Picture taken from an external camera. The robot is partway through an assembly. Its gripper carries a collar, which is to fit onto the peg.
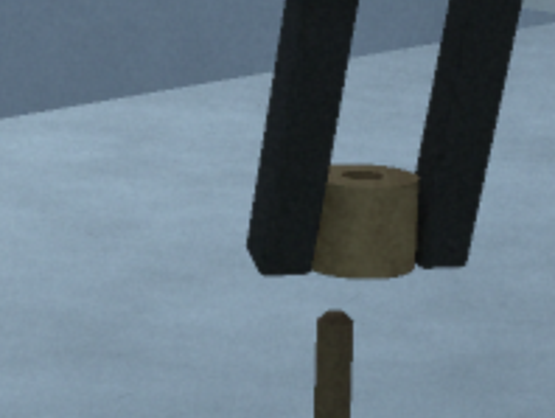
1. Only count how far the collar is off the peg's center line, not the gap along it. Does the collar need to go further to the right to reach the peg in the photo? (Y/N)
N
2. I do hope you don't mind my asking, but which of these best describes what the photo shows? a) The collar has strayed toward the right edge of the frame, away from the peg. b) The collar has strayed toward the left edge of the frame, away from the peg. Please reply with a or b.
a
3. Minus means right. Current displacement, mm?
-4.4 mm
